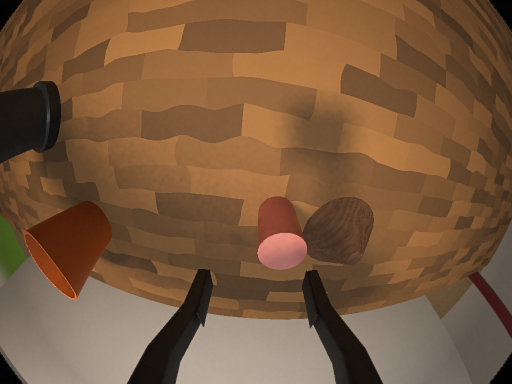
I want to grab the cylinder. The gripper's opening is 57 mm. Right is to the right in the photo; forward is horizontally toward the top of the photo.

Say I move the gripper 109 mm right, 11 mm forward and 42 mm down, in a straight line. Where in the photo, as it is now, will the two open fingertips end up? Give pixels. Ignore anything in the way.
[356, 225] and [404, 221]

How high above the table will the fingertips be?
20 mm

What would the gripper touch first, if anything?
The cylinder
